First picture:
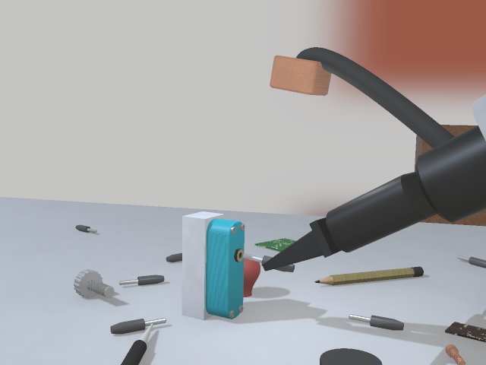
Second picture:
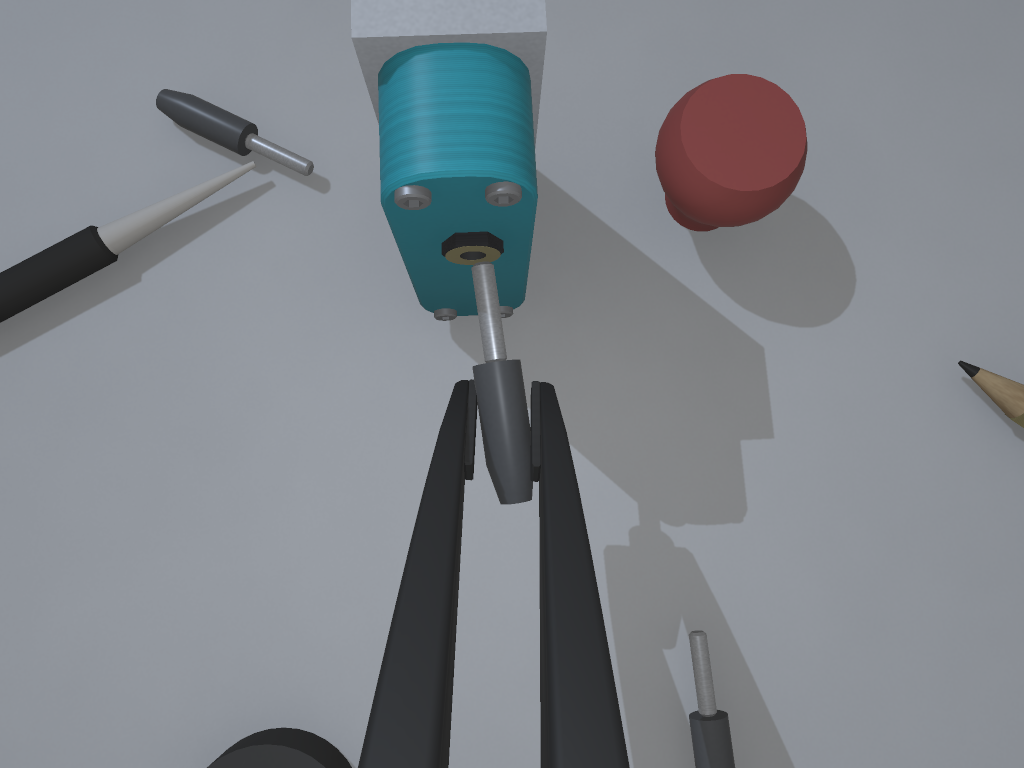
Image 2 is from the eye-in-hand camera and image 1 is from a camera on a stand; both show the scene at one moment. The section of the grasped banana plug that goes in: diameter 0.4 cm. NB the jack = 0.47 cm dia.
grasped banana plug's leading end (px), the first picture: [243, 255]
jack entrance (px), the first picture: [240, 255]
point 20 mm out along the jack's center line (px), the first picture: [262, 259]
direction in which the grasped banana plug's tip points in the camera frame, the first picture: [-0.90, -0.18, 0.40]
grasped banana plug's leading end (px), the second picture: [482, 263]
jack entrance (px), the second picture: [472, 255]
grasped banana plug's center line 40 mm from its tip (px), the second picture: [514, 487]
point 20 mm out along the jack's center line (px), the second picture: [477, 365]
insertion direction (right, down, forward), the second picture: [-0.05, -0.98, 0.17]
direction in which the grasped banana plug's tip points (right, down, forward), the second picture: [-0.14, -0.99, 0.05]
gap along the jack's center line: 2 mm
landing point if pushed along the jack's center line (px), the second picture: [481, 255]
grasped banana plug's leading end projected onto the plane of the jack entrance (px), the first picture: [241, 255]
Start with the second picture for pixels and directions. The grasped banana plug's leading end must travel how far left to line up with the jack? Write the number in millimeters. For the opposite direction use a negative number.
2
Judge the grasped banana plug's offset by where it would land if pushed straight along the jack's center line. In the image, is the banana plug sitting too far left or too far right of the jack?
Right
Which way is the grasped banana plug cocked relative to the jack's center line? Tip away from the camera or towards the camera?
towards
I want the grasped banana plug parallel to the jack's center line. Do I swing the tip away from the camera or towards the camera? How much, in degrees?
away, 7°
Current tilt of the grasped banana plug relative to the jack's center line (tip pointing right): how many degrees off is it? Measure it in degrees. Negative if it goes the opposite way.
-5
